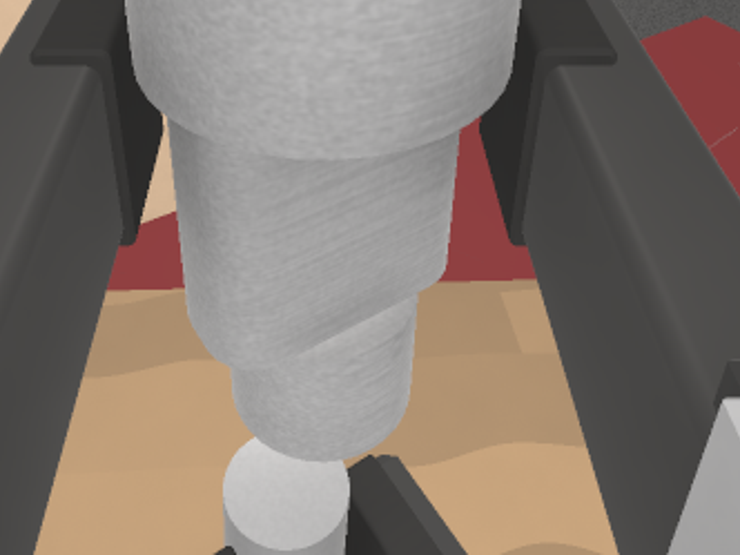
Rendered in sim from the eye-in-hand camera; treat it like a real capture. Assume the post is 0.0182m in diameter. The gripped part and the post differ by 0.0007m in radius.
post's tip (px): x=286, y=485
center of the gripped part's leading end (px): x=320, y=379
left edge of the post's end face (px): x=223, y=482
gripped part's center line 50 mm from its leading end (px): x=321, y=69
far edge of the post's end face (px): x=289, y=429
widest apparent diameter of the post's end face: 126 px
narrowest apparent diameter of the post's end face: 120 px
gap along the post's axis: 1.94 cm
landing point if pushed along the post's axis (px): x=315, y=470

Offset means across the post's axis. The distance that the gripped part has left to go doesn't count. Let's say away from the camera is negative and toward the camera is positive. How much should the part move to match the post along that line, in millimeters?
+2.6 mm

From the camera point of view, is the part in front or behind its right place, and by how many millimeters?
Behind, 2.6 mm

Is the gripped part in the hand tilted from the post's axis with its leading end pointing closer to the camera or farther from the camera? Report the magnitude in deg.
farther, 1°

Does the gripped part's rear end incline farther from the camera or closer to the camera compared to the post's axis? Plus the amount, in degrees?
closer, 1°

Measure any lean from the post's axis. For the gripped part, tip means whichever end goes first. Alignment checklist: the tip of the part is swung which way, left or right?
right

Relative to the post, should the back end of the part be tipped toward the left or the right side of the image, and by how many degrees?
Toward the right side, 2 degrees
